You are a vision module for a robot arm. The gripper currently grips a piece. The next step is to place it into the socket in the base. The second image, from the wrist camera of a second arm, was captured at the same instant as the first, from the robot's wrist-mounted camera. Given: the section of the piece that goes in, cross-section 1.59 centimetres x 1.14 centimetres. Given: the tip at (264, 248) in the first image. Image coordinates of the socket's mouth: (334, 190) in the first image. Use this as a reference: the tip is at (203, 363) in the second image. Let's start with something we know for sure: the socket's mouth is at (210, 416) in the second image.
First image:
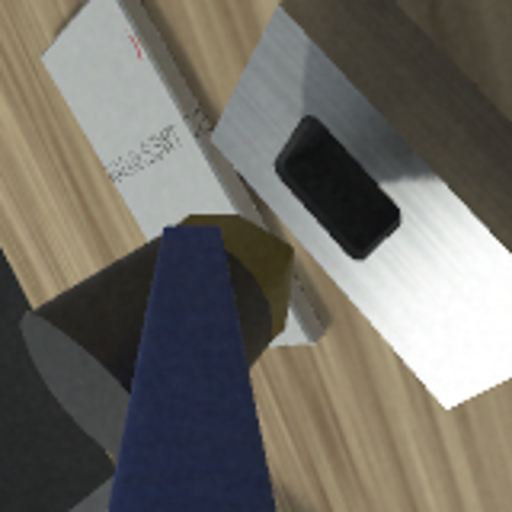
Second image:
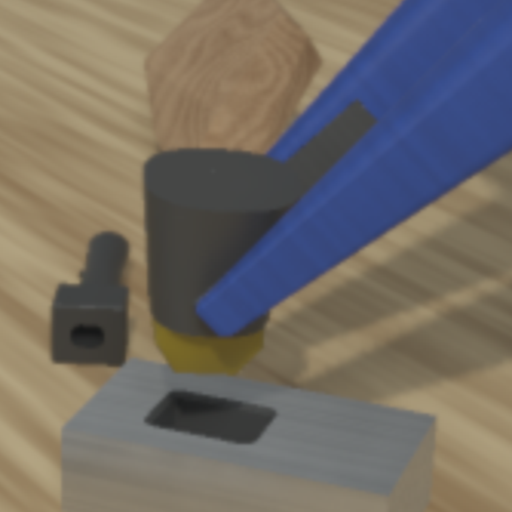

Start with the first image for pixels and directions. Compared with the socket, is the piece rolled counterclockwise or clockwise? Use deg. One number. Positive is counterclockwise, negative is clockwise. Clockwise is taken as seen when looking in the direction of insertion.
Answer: 25
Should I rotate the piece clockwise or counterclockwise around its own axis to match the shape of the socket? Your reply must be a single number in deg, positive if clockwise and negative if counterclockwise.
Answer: 25
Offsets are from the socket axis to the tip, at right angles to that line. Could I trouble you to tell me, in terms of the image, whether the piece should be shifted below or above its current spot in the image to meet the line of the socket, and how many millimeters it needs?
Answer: Above, 0.8 mm
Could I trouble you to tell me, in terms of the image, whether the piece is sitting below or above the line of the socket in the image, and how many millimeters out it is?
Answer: Below, 0.8 mm
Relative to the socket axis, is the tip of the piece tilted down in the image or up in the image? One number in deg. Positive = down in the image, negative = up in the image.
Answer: -5
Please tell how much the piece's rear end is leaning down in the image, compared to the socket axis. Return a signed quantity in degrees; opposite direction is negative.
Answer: 5
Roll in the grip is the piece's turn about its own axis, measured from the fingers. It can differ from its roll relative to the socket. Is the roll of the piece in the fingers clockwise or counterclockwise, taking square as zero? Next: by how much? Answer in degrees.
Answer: 0 deg
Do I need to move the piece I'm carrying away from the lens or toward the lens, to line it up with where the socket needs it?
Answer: I need to move it toward the lens.
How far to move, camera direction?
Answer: 4.4 mm toward the camera.
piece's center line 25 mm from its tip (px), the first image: (122, 371)
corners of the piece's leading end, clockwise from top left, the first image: (235, 212), (294, 247), (293, 283), (237, 249)
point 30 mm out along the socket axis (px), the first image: (161, 313)
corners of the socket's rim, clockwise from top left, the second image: (175, 391), (273, 410), (248, 443), (147, 422)
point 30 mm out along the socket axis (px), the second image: (217, 233)
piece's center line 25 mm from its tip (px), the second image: (218, 210)
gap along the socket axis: 10.9 mm
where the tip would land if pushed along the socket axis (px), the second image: (200, 428)
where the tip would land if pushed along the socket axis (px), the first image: (320, 208)
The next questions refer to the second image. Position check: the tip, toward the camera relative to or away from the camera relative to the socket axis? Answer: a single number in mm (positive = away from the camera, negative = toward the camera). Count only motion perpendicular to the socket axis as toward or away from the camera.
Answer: -4.2
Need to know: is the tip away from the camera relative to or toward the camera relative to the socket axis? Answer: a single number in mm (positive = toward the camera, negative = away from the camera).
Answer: 4.2
